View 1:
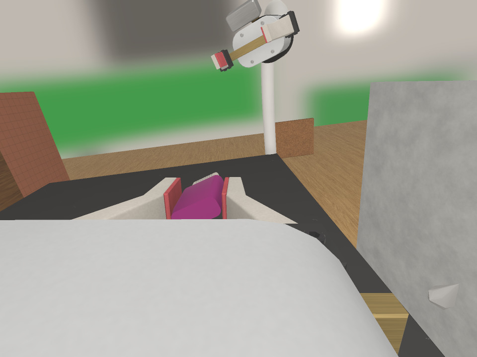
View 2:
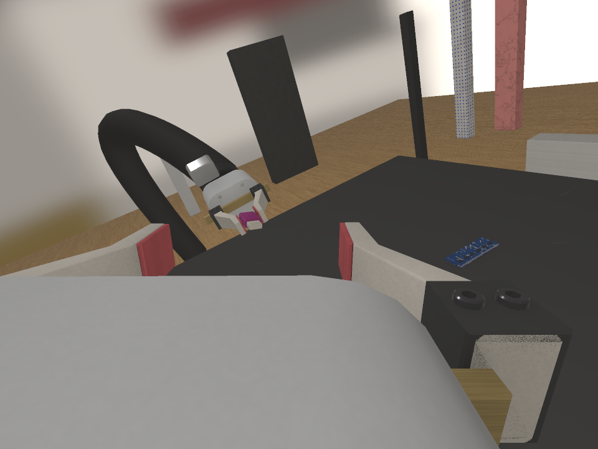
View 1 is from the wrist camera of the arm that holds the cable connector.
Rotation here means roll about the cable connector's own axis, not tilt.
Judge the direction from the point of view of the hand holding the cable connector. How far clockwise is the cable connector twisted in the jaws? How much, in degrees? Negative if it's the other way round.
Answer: -25

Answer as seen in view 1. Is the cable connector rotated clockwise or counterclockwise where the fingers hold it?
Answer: Counterclockwise

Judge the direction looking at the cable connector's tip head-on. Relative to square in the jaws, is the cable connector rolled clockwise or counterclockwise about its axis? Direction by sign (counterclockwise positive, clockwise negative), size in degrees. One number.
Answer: -25

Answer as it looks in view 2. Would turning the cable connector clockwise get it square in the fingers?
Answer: No
